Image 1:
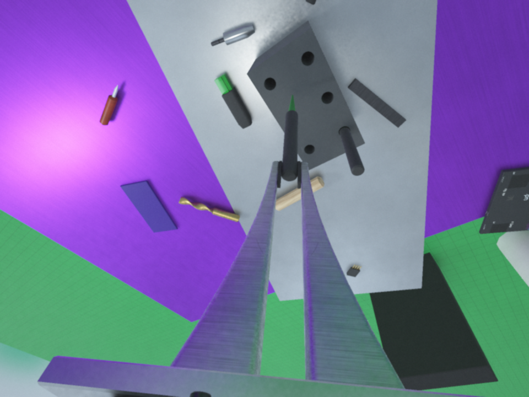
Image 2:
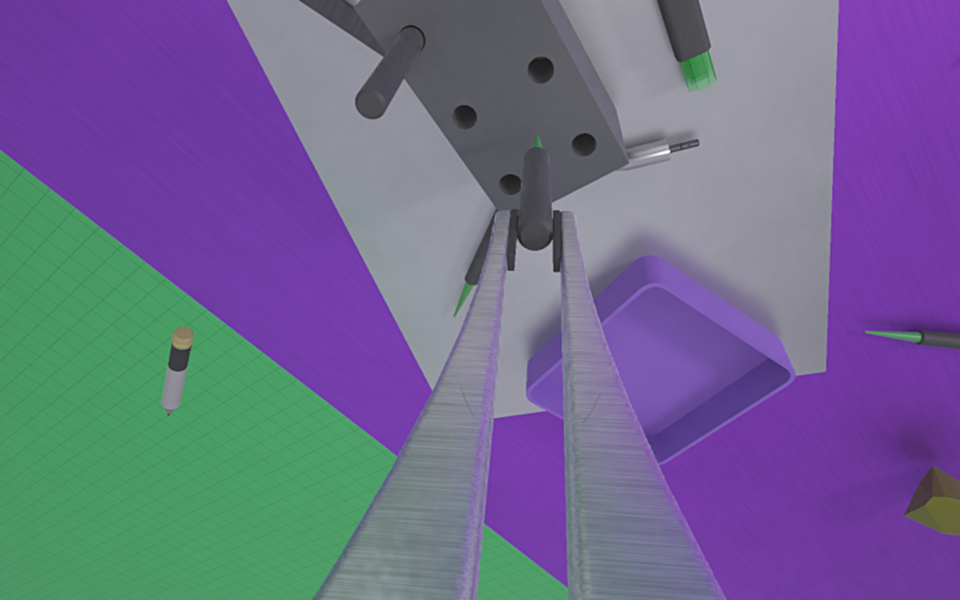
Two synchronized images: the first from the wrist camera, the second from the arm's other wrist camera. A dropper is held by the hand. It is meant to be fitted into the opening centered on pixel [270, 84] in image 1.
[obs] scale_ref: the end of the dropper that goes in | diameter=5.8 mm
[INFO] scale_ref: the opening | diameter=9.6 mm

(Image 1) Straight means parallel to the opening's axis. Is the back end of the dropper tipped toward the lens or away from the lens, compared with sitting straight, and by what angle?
Away from the lens, 9°

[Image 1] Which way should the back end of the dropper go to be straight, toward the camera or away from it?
Toward the camera, by 9°.

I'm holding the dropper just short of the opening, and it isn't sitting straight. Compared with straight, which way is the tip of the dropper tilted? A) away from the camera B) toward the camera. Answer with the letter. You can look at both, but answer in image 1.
B

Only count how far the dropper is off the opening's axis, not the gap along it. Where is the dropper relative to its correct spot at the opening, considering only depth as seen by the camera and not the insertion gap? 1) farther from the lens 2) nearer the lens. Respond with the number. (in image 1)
1

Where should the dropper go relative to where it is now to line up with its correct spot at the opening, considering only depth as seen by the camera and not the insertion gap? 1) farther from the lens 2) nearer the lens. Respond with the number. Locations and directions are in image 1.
2

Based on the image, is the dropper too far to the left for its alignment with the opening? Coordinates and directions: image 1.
No

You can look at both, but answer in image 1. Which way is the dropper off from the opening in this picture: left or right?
right
